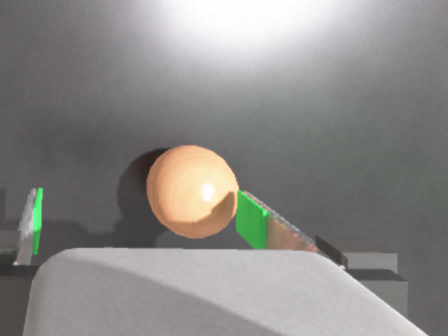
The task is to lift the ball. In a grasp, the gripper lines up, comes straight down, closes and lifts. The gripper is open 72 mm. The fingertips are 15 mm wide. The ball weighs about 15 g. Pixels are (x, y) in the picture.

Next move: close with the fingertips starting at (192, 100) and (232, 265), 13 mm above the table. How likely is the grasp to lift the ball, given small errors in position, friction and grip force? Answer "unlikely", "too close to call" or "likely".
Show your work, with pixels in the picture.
Way in: clear.
The fingers overlap it by 23 mm from their tips.
Width at the pads: 34 mm
Once gripped, the pads press on it about 10° from head-on.
Weight: about 15 g
Center of mass: (191, 190), 11 mm horizontally from the middle of where it's gripped
The pads can hold that.
Answer: likely
